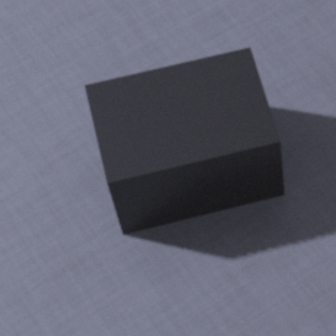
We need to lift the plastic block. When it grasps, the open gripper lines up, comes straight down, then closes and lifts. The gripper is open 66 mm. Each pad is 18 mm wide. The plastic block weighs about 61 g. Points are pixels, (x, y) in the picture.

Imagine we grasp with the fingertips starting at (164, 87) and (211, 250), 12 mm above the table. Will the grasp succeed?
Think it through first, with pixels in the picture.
Way in: clear.
The fingers overlap it by 20 mm from their tips.
Width at the pads: 38 mm
Once gripped, the pads press on it head-on.
Weight: about 61 g
Center of mass: (186, 141), 2 mm horizontally from the middle of where it's gripped
The pads can hold that.
Answer: Yes
